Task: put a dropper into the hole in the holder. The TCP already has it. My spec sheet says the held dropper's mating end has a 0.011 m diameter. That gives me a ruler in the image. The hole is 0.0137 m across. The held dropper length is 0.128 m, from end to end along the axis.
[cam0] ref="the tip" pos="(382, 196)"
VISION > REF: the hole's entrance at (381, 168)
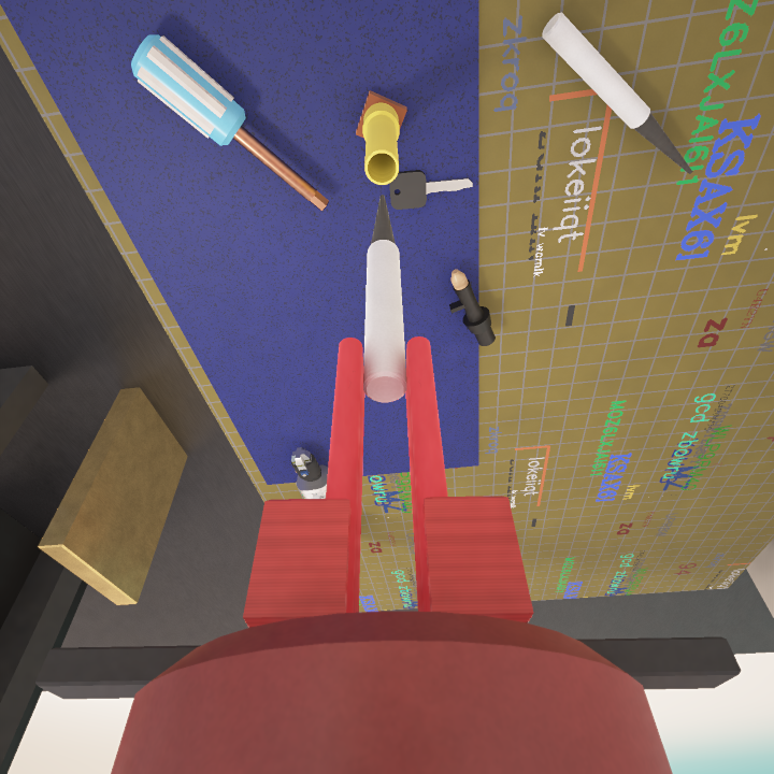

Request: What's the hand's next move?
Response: Move the dropper 10 mm toward the viewer. Then push it straight in.
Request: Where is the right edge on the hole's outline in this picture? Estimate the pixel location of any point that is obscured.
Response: (396, 167)
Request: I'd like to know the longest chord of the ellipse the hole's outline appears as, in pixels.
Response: 30 px
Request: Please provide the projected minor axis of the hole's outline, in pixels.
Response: 29 px
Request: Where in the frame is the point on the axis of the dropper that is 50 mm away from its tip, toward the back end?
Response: (383, 250)
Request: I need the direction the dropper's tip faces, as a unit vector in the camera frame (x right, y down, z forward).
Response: [-0.01, -0.71, 0.71]
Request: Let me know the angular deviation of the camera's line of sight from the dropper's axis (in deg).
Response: 24°
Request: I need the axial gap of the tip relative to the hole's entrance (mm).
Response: 9 mm
